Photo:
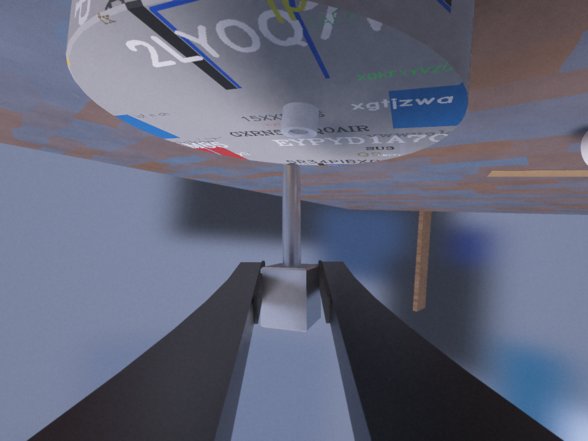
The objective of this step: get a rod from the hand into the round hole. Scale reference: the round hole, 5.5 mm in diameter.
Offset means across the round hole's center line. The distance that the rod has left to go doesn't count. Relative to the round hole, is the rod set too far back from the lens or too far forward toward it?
Too far forward toward the lens, 6.8 mm.

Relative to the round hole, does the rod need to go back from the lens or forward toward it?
Back from the lens, 6.8 mm.

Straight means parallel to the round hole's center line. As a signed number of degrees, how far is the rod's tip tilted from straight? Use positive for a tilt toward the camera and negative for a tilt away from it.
-2°

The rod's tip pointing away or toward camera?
away

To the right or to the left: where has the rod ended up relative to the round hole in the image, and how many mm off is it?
To the left, 1.4 mm

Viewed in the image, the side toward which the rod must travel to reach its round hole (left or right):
Right

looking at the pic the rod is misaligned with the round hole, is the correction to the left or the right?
to the right

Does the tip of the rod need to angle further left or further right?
Further right

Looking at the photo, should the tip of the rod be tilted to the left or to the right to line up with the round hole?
To the right.

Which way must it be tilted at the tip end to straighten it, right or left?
right
